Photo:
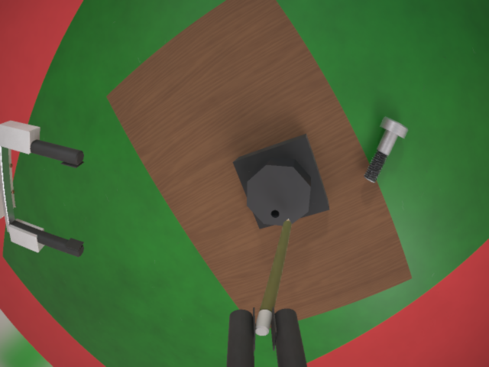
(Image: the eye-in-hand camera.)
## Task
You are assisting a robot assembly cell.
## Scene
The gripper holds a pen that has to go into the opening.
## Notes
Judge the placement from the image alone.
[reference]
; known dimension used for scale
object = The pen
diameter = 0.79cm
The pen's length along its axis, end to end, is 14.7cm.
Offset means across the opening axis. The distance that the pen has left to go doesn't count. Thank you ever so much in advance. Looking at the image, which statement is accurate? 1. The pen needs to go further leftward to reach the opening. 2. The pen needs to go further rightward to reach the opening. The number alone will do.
1
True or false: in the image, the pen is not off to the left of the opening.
True
